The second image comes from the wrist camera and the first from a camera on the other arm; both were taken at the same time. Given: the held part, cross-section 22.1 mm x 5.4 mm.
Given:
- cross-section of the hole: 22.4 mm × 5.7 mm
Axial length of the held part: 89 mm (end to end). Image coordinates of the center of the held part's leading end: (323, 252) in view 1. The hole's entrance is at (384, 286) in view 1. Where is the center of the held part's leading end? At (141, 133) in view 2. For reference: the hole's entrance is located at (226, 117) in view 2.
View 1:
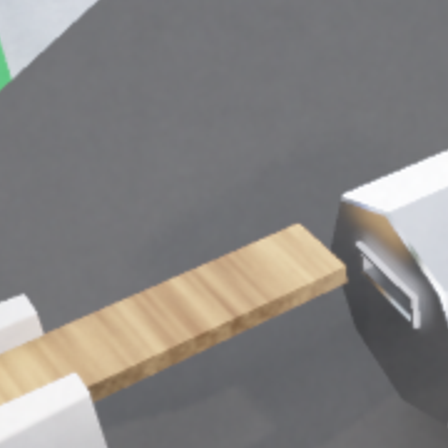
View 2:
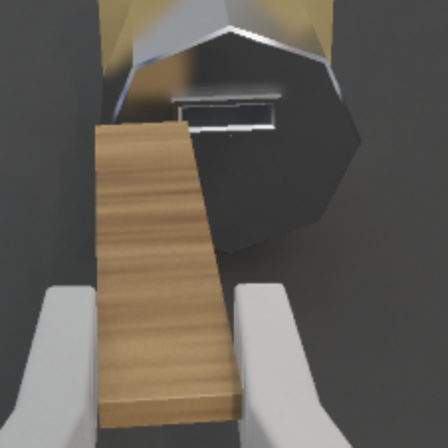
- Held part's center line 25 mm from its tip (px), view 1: (238, 290)
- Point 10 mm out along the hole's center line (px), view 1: (350, 301)
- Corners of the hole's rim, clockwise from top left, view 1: (360, 254), (407, 301), (408, 318), (361, 271)
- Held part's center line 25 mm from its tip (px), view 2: (147, 188)
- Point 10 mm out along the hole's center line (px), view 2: (230, 138)
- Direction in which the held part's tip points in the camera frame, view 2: [-0.06, -0.37, 0.93]
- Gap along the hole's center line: 6 mm
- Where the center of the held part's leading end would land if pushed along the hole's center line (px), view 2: (141, 121)
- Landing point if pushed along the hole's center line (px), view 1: (341, 244)
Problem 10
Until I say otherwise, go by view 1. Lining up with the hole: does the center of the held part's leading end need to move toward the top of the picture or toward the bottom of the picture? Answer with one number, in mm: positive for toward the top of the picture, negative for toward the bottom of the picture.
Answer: -14
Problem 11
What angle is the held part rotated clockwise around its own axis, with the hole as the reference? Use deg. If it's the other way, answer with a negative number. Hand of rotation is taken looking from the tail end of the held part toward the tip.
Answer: 1
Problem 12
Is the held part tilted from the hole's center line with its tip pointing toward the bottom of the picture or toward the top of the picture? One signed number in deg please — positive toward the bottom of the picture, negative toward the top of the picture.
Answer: -1
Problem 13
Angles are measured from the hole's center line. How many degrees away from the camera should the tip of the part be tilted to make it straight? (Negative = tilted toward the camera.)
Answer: -3°
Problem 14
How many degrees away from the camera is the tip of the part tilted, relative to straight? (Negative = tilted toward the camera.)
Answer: 3°
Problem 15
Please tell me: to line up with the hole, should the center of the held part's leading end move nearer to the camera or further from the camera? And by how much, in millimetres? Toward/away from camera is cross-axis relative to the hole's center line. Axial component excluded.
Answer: 15 mm nearer
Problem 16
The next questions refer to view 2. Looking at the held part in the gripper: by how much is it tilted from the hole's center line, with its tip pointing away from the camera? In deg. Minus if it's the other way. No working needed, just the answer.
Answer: 1
